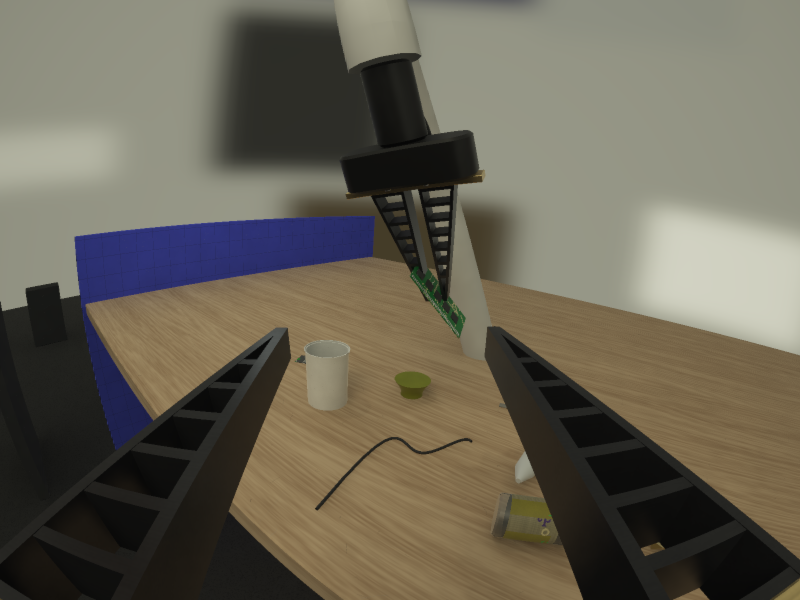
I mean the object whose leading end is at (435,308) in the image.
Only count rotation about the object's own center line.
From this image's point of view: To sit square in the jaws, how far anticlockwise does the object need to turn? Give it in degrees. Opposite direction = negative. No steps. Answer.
-26.4
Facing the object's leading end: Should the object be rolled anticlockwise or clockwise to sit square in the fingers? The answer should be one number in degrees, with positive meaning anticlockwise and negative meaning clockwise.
-26.4
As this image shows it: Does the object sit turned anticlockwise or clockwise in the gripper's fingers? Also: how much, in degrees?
Anticlockwise, 26.4°
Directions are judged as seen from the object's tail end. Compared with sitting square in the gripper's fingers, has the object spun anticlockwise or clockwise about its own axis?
Clockwise
